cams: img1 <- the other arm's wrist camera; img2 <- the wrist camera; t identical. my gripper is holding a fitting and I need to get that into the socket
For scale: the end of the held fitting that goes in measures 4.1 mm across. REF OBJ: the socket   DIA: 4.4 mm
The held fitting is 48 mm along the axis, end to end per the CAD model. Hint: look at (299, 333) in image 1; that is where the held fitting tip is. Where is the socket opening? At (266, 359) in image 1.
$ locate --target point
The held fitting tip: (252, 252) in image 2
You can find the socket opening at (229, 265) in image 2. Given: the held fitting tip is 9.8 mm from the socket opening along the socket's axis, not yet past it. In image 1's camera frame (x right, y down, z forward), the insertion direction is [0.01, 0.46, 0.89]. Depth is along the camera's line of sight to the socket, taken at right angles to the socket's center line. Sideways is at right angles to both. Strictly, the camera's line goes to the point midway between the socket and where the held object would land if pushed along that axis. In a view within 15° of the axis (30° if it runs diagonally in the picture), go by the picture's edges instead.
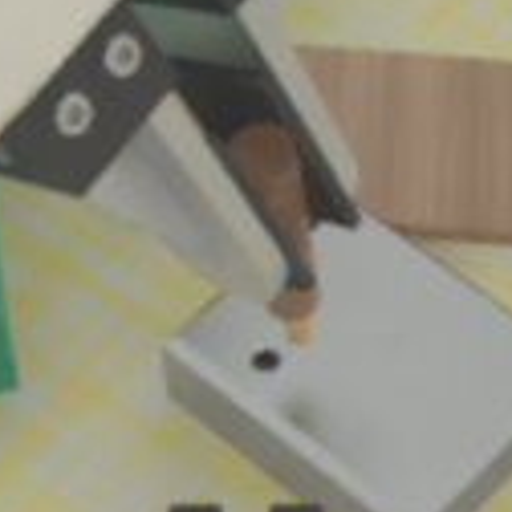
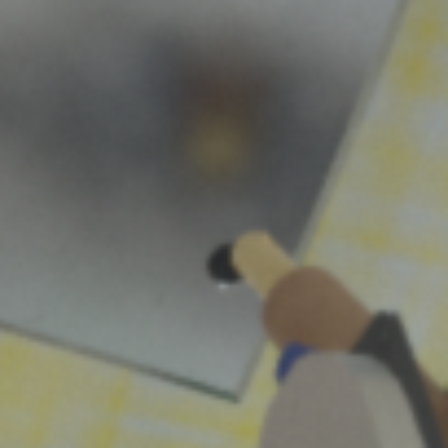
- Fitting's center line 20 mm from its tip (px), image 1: (285, 267)
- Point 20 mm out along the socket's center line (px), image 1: (263, 276)
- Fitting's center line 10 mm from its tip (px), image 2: (295, 300)
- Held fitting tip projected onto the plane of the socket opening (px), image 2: (233, 212)
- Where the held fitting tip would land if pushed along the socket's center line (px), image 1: (299, 372)
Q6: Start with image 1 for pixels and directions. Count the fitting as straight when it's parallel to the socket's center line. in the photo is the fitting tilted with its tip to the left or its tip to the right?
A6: right
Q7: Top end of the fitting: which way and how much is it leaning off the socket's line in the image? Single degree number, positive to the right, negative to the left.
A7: -5°
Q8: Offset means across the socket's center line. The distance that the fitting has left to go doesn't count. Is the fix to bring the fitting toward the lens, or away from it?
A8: Away from the lens, 2 mm.
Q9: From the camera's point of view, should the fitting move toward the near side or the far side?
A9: Toward the far side.
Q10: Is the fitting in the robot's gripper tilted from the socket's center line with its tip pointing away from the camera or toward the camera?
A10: Away
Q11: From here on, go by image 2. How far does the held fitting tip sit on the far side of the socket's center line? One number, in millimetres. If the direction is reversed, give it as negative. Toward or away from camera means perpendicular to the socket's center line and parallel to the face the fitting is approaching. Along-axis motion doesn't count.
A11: -5
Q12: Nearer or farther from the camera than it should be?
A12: nearer
